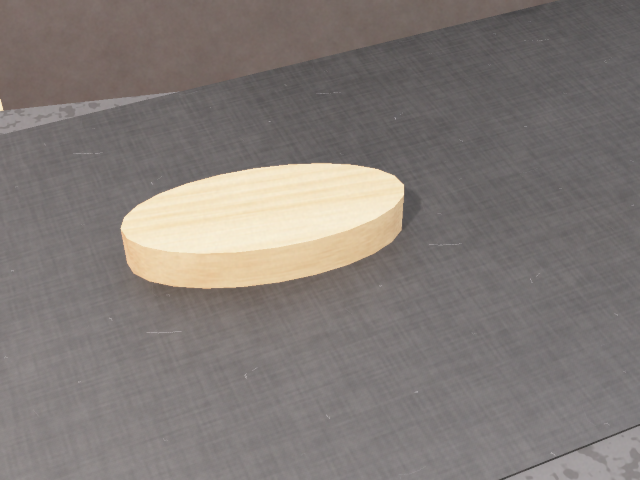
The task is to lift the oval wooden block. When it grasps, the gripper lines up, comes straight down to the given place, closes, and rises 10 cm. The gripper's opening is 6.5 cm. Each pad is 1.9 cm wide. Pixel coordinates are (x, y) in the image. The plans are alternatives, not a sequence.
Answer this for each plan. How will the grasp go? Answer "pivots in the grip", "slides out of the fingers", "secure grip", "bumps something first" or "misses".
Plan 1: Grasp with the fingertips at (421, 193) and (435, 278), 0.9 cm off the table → misses
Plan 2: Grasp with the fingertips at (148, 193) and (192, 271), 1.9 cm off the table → secure grip
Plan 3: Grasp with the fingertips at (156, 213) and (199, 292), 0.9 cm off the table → secure grip
